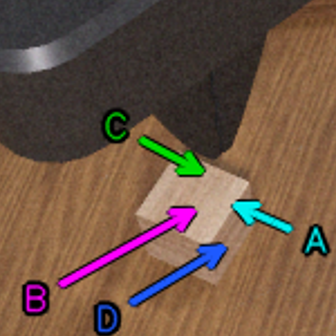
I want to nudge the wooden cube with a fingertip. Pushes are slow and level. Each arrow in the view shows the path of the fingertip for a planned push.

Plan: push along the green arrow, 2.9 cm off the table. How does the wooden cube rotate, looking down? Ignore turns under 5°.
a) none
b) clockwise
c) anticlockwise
b

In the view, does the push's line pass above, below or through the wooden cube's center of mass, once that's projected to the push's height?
Above it

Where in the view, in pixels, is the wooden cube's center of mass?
(197, 218)

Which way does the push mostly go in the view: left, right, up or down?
right

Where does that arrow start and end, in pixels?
From (142, 140) to (199, 171)
